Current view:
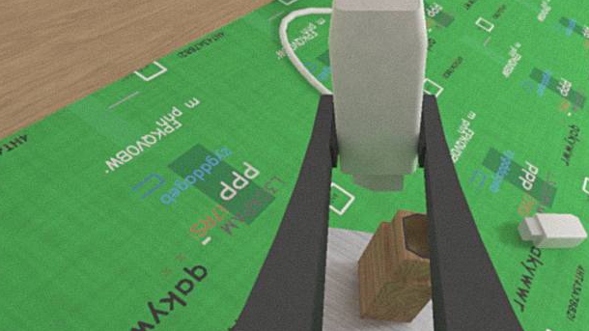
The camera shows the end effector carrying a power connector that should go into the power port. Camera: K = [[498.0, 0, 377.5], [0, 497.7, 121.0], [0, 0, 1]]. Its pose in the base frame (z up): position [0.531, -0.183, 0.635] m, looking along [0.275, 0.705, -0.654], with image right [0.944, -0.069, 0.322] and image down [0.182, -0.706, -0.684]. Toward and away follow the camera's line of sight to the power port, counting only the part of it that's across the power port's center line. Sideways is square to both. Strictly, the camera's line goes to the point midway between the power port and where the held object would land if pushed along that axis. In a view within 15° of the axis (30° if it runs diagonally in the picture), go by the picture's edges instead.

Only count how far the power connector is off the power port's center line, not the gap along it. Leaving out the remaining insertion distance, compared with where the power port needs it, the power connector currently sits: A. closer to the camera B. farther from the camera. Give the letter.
A

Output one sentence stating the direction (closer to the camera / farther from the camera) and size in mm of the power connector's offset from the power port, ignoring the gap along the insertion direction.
The power connector is 25.7 mm closer to the camera.

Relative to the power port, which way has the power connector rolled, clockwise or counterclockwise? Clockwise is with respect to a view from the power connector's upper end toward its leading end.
Clockwise

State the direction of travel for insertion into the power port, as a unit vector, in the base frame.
[0.00, 0.00, -1.00]

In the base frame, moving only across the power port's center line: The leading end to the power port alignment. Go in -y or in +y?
+y

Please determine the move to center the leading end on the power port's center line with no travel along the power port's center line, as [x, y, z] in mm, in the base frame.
[30.5, 11.4, 0.0]

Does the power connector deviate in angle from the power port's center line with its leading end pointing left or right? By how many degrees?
Right, 15°

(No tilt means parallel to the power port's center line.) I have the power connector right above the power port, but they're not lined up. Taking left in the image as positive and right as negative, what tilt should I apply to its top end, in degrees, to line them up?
-15°

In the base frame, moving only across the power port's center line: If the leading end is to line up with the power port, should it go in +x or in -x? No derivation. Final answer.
+x

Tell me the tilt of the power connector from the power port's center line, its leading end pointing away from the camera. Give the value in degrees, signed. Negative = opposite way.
12

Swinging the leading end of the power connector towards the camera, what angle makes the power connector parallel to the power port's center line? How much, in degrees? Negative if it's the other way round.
12
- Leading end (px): (377, 166)
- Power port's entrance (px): (423, 235)
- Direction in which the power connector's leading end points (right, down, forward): [0.00, 0.68, 0.73]
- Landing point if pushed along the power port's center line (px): (331, 257)
